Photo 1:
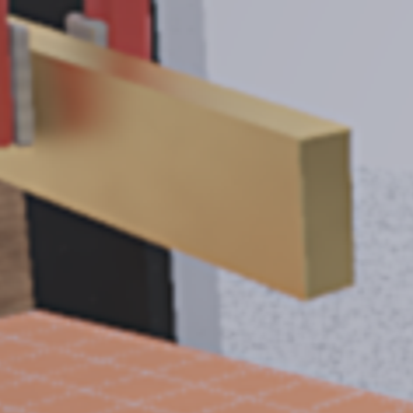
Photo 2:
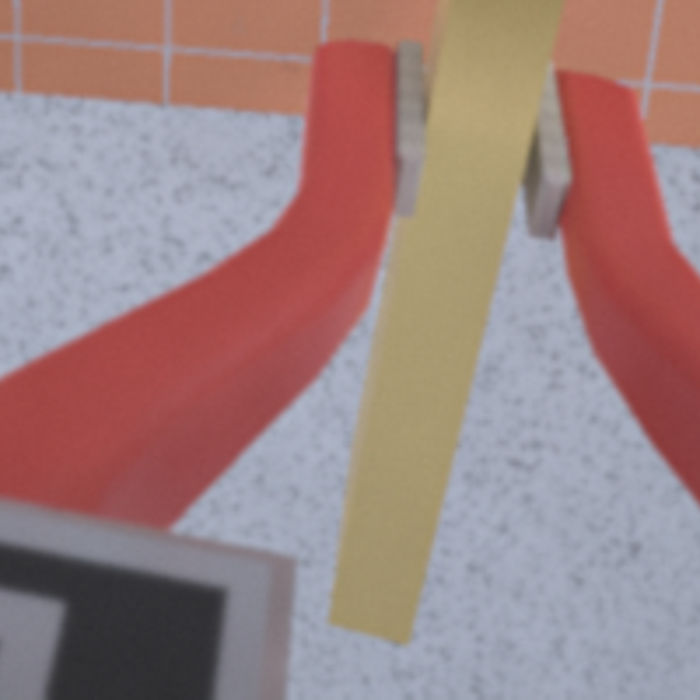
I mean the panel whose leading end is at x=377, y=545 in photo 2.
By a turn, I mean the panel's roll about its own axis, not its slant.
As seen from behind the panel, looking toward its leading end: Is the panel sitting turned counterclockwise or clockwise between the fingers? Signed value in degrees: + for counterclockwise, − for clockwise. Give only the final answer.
-4
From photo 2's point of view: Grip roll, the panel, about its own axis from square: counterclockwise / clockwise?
Clockwise
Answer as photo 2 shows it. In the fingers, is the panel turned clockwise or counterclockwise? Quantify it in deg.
Clockwise, 4 degrees
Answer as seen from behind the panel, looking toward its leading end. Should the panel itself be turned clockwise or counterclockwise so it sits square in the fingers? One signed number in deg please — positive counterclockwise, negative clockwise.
4
